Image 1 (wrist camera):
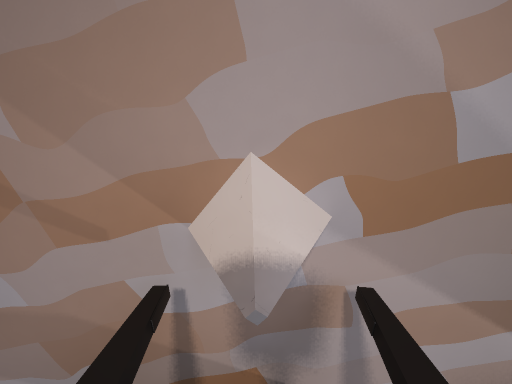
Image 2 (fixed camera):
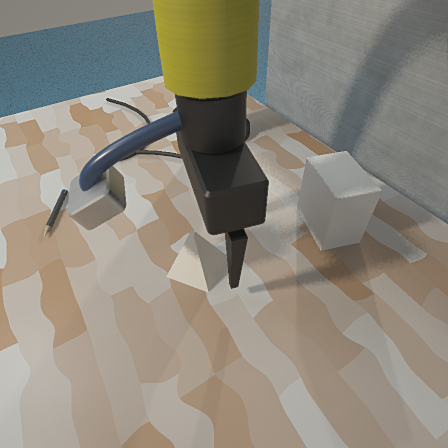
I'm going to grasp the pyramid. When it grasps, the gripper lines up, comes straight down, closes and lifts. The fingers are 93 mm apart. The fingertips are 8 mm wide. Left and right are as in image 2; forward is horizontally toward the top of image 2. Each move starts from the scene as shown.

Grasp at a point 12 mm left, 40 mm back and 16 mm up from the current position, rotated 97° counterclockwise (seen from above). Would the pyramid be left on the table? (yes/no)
yes

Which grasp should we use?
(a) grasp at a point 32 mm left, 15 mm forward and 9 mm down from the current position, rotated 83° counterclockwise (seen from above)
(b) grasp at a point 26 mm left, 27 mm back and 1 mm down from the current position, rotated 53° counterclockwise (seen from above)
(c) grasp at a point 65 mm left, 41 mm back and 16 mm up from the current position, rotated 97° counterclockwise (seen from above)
(b)

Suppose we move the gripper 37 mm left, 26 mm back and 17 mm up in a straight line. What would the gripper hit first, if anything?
Nothing

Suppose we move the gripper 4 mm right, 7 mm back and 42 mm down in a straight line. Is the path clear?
No
